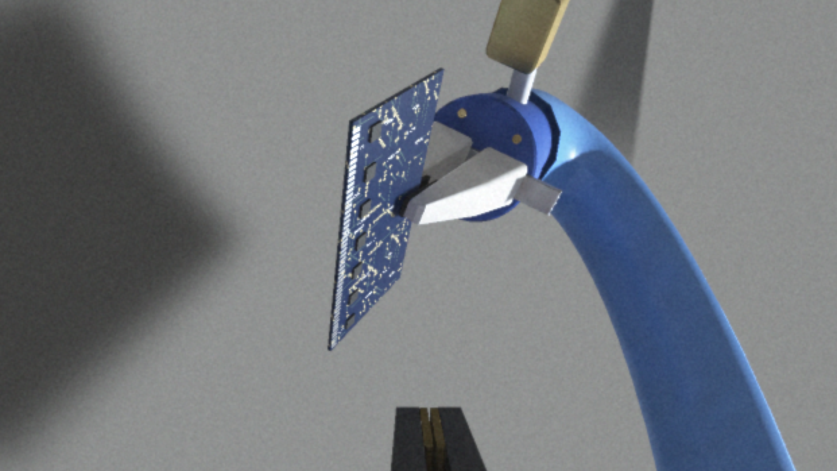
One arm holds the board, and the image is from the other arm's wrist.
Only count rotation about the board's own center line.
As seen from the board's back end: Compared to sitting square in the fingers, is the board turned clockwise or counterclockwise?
clockwise

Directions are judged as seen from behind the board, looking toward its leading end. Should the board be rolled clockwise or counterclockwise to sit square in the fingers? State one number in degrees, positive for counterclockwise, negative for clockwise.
5
